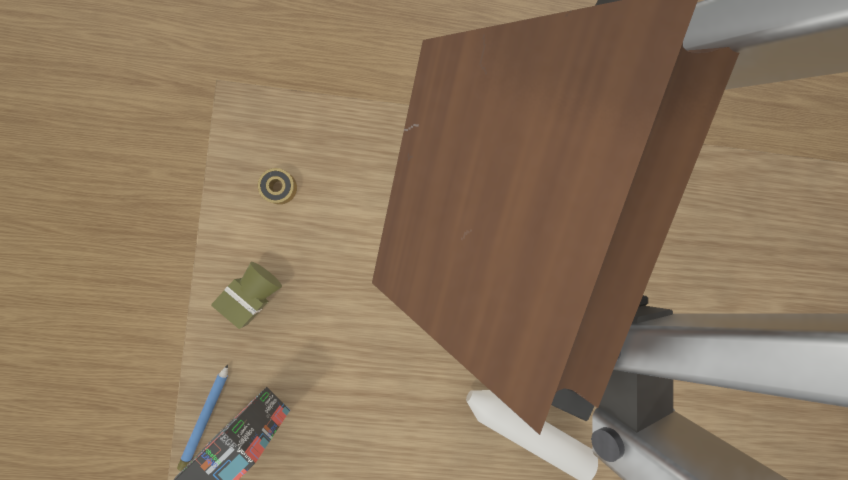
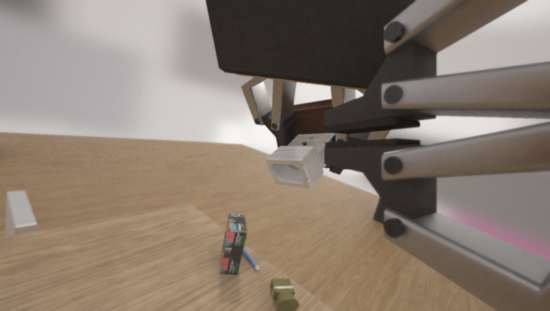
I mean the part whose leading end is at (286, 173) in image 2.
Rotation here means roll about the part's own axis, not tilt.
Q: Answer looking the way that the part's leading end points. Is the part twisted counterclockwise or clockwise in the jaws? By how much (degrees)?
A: clockwise, 18 deg
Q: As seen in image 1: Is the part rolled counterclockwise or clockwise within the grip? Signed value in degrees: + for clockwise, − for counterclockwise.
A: 18
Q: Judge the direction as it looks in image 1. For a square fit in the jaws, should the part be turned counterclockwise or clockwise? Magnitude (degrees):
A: counterclockwise, 18 deg
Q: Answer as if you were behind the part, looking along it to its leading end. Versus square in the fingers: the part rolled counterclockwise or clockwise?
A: clockwise
